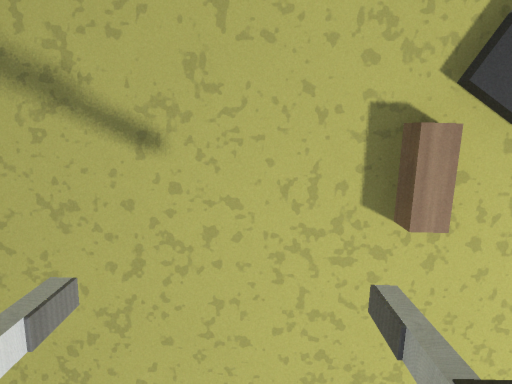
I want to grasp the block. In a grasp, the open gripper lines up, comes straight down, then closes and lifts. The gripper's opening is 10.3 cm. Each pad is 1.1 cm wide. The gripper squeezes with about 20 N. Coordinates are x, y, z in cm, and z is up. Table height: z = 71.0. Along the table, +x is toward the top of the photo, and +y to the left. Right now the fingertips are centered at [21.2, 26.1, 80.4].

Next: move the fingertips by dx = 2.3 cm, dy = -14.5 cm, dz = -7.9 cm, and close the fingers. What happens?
It's held firmly, and lifts cleanly.
